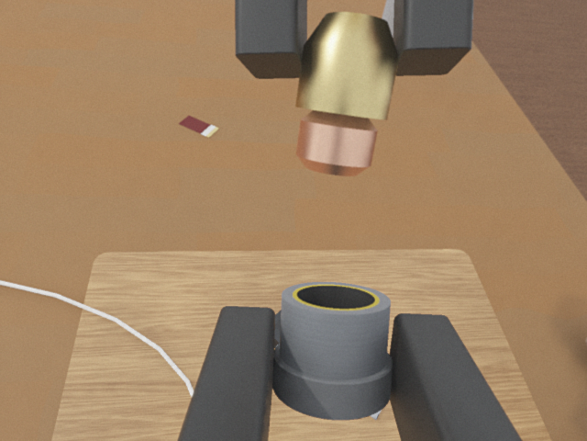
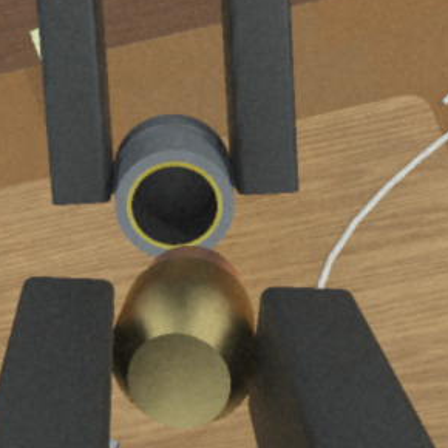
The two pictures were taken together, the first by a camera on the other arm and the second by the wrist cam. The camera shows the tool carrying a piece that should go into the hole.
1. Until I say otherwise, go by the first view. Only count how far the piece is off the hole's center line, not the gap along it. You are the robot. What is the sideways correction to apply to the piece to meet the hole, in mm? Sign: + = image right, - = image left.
+3 mm
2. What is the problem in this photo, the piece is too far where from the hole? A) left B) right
A
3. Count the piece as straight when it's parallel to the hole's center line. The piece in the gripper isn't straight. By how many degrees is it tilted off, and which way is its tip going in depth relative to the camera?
8°, tip away from the camera
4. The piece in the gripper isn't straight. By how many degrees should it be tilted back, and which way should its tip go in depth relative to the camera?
8°, tip toward the camera
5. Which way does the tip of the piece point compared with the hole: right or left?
Left
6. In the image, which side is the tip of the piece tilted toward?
Left
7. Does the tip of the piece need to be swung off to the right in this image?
Yes.
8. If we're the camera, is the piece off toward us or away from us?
away from us
